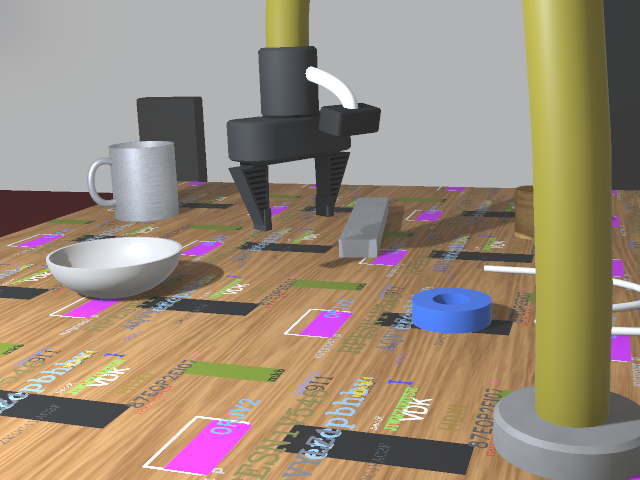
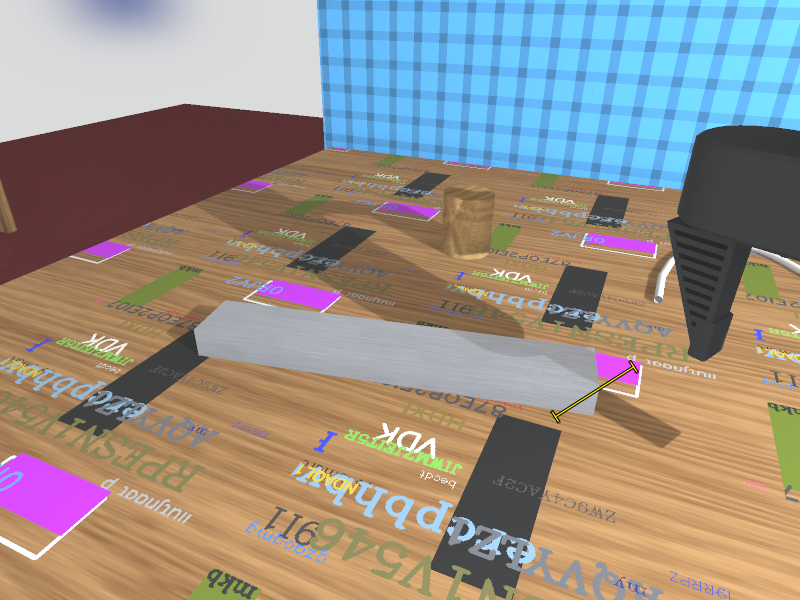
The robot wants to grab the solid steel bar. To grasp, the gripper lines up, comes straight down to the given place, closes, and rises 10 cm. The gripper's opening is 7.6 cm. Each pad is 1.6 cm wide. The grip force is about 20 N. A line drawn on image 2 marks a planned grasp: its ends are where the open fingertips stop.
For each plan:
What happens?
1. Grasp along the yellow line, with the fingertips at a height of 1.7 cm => It slips out as the fingers close.
